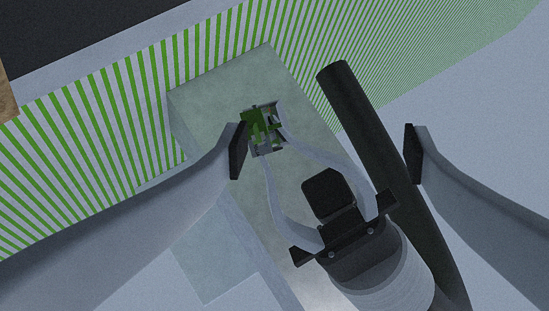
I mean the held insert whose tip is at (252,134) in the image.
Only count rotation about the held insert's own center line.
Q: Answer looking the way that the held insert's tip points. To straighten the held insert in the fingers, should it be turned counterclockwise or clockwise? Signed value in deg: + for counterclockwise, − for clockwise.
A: -17

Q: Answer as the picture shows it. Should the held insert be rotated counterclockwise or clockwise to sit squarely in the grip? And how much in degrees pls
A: 17 degrees counterclockwise

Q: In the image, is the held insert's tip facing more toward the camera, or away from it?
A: toward

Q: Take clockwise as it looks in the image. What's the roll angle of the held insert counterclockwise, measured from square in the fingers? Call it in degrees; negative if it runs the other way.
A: -17
